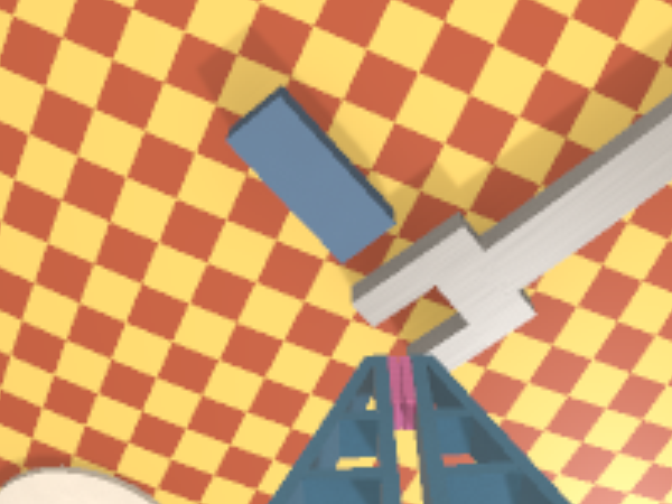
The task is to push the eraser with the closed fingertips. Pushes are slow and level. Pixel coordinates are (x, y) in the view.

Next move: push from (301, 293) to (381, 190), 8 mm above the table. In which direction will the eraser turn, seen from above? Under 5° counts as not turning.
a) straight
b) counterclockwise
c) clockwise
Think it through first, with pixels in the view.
In the view, it goes mostly up.
The center of mass is at (312, 176).
The push's line passes right of the center of mass.
Pushing up, right of the center of mass, turns it counterclockwise.
Answer: b
